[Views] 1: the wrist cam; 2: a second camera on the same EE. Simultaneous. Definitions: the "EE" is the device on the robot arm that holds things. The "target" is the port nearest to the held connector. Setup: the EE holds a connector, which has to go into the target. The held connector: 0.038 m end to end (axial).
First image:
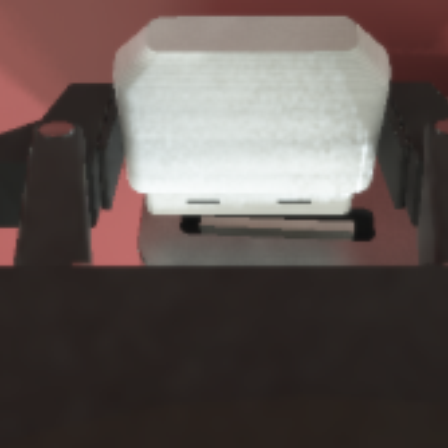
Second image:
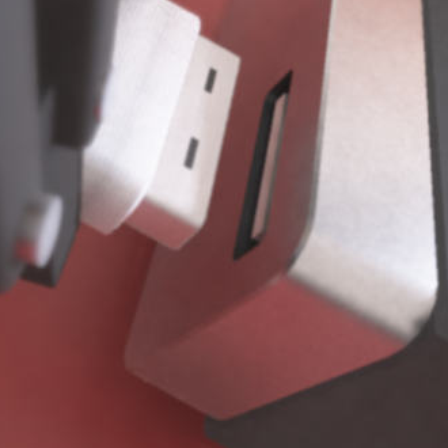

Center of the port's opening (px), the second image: (265, 156)
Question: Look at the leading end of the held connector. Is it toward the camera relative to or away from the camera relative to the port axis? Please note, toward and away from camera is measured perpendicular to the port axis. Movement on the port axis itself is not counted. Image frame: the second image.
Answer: Toward
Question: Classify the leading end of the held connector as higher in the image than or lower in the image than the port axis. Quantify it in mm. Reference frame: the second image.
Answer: Lower, 2.1 mm
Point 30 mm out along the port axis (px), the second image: (77, 50)
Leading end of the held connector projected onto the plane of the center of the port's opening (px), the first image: (247, 227)
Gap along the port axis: 8.7 mm
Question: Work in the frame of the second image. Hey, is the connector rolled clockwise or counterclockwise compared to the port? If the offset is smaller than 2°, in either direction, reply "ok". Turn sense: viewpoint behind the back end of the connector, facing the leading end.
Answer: Counterclockwise
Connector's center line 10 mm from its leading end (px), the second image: (145, 107)
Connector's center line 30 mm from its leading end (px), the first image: (250, 75)
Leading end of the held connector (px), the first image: (248, 198)
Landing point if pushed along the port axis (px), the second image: (268, 176)
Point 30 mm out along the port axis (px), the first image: (284, 108)
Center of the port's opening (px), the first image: (277, 221)
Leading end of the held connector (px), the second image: (211, 144)
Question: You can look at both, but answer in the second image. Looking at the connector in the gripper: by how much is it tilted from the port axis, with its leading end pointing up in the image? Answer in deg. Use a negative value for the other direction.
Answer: 0
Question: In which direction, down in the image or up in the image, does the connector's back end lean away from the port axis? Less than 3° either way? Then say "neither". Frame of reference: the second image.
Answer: neither
